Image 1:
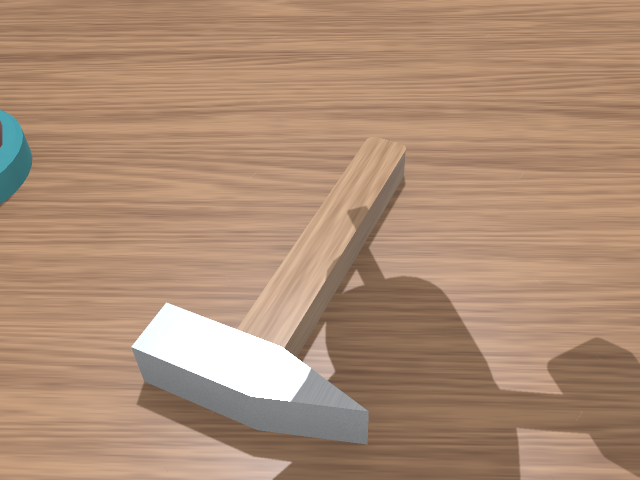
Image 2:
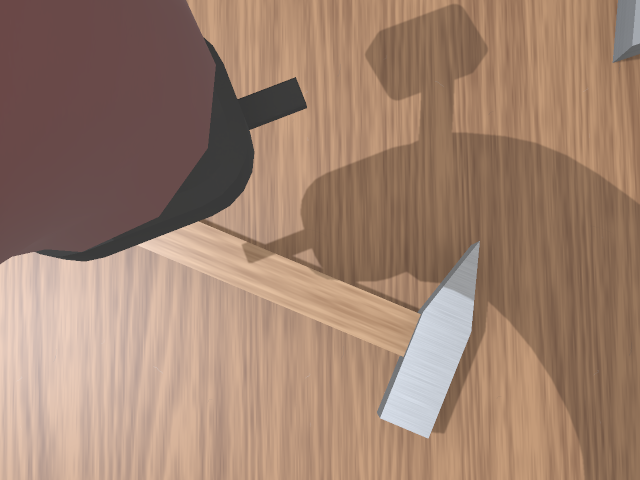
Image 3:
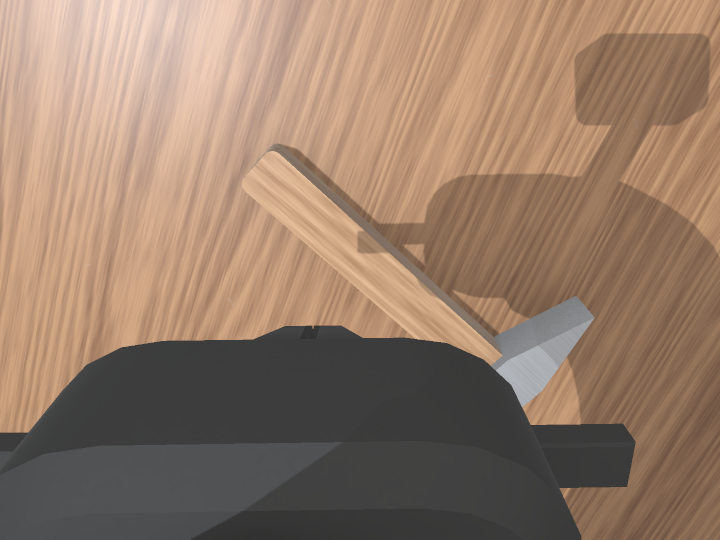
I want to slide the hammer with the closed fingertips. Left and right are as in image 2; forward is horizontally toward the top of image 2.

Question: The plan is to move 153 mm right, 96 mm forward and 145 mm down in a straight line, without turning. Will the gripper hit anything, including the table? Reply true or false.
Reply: false
